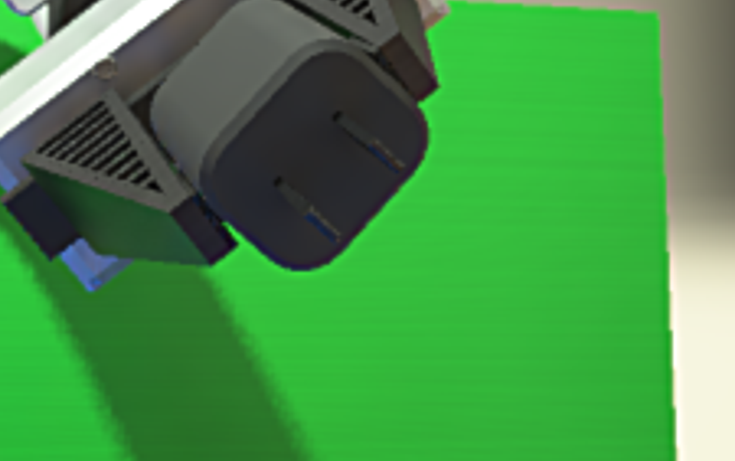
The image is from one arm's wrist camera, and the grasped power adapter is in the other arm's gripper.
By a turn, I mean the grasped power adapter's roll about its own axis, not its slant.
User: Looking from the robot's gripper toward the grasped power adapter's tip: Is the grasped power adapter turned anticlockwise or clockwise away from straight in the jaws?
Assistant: clockwise
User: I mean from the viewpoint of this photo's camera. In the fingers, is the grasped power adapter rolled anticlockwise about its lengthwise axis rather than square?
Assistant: yes
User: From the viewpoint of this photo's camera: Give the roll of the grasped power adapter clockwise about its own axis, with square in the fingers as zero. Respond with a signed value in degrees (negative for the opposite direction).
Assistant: -10
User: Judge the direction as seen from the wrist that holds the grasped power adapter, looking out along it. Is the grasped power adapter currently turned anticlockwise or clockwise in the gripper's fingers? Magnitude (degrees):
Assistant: clockwise, 10°
